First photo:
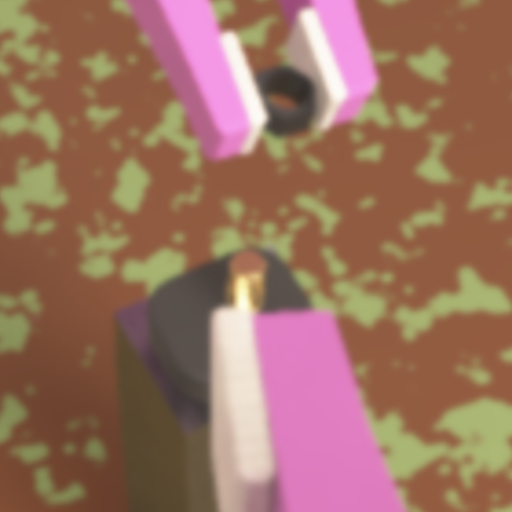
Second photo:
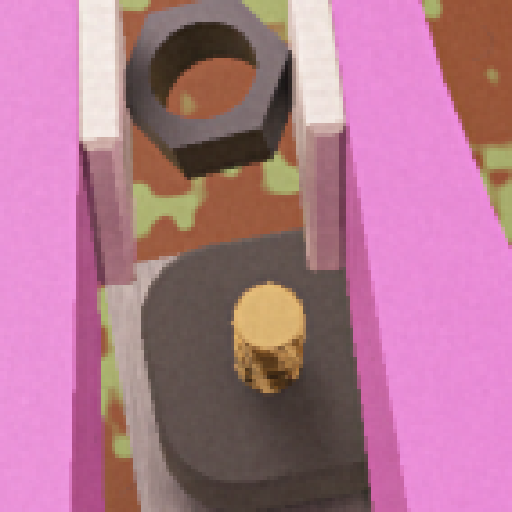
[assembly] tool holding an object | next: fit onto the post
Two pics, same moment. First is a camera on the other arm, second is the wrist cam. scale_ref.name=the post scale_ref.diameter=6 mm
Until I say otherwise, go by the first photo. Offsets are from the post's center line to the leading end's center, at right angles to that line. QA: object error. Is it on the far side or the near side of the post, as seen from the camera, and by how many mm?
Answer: Far side, 1.2 mm

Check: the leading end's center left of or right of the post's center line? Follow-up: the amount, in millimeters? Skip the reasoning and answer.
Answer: 2.9 mm right

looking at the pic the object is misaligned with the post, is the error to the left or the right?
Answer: to the right
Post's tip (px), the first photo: (247, 263)
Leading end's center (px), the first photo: (278, 112)
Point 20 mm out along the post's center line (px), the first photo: (253, 195)
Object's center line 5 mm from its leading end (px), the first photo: (285, 91)
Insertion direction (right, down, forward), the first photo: [0.01, 0.48, 0.88]
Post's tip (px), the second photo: (269, 316)
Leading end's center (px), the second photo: (218, 104)
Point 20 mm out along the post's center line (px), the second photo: (268, 223)
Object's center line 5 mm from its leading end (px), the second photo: (203, 70)
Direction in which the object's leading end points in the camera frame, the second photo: [0.17, 0.44, 0.88]
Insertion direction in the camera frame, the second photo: [0.00, 0.45, 0.89]
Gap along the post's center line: 40.1 mm
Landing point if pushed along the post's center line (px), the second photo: (231, 316)
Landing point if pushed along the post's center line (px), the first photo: (265, 259)
